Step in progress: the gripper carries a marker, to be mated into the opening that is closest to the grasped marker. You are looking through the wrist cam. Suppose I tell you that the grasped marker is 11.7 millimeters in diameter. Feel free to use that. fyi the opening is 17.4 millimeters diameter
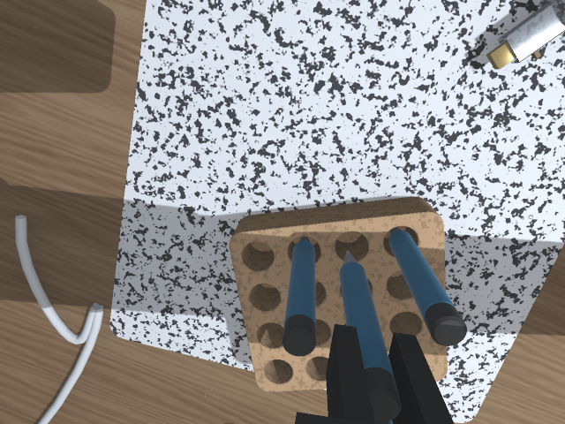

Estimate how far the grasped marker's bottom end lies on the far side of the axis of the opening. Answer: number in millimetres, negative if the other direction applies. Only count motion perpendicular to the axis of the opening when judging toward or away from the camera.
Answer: +0.4
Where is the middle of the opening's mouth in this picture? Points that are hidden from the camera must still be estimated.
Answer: (351, 247)
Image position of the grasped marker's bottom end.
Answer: (347, 251)
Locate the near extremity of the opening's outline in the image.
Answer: (348, 231)
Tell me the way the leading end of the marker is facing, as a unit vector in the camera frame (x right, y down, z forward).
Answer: [0.08, -0.31, 0.95]
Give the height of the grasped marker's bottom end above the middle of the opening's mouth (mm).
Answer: 3.1
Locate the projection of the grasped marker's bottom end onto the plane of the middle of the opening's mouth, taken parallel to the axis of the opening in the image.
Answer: (347, 248)
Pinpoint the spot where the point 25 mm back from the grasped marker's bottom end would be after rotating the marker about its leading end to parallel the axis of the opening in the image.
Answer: (352, 273)
